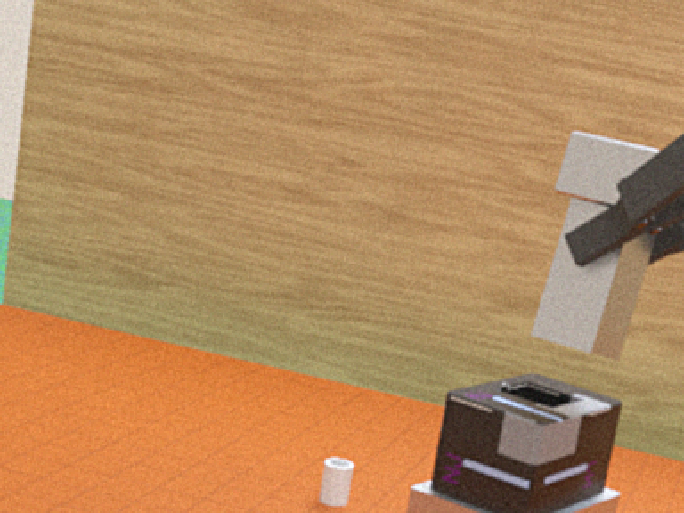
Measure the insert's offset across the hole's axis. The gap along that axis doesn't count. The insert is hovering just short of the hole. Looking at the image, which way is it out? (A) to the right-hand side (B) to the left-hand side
A
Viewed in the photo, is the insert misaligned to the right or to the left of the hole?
Right
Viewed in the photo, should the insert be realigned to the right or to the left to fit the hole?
Left
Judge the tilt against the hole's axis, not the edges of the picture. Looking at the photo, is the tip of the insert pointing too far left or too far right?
It's pointing too far left.
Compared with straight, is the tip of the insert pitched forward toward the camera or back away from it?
The tip is pitched forward toward the camera.
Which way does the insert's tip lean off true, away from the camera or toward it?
Toward
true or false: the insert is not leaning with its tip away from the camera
true
